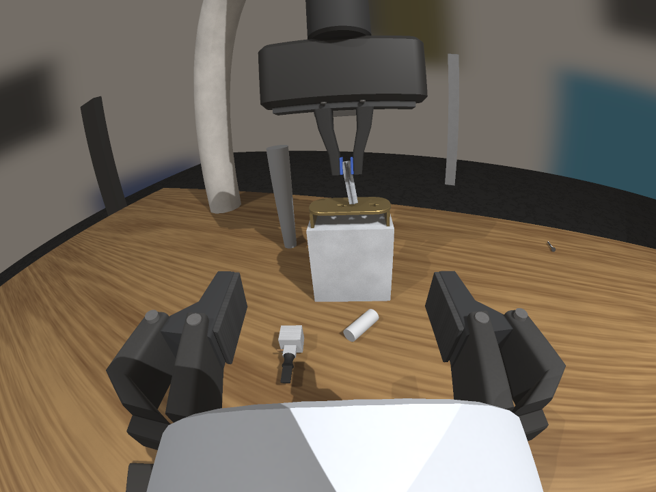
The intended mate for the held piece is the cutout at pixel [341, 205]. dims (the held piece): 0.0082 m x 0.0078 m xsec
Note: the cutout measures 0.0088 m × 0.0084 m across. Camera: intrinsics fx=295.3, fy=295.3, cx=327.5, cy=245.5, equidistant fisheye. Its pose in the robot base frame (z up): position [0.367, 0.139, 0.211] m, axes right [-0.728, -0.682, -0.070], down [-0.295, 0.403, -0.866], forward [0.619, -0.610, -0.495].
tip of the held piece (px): (353, 203)
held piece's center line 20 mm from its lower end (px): (349, 183)
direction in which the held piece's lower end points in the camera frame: [0.20, 0.91, 0.35]
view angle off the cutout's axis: 68 degrees
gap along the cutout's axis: 2.9 mm
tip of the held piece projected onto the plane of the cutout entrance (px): (353, 206)
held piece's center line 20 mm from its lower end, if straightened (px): (352, 183)
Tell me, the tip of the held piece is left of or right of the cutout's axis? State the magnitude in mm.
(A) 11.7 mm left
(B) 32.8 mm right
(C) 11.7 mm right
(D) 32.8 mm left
C
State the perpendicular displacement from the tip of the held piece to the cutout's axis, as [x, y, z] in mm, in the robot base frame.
[10.7, 5.6, 0.0]
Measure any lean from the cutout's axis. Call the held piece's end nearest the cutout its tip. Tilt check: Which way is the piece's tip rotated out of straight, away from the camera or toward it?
The tip is rotated 8° toward the camera.
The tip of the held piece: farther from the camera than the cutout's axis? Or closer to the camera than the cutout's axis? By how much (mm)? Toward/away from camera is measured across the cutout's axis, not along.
Unclear from this view: somewhere between 4.0 mm closer and 7.0 mm farther. A closer look or another angle would help.
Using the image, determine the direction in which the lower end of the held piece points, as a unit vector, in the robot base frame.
[-0.20, 0.02, -0.98]
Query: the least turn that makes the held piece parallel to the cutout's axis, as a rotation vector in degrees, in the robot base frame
[-1, -12, 0]
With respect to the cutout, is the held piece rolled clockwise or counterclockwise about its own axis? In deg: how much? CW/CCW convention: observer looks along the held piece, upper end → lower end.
Unclear from this view: somewhere between 35 degrees clockwise and 19 degrees counterclockwise. A closer look or another angle would help.
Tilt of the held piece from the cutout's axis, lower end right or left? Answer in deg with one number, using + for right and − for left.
8
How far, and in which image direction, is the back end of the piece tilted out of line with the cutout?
8° to the left
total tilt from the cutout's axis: 12 degrees
